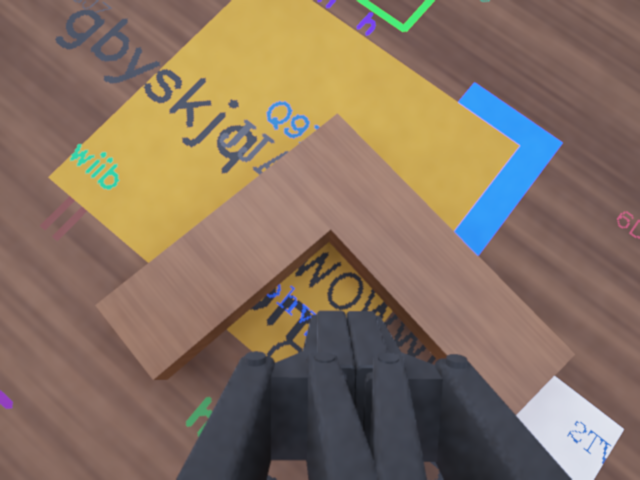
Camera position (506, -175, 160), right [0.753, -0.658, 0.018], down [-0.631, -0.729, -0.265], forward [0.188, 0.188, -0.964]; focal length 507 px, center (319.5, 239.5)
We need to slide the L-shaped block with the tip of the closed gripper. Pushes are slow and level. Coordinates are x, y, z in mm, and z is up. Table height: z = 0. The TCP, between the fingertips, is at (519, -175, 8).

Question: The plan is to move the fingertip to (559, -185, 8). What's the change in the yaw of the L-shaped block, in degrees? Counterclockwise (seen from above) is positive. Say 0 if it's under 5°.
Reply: 25

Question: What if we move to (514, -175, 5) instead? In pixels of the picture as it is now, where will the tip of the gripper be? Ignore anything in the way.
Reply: (331, 359)

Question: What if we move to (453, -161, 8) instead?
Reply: (129, 472)
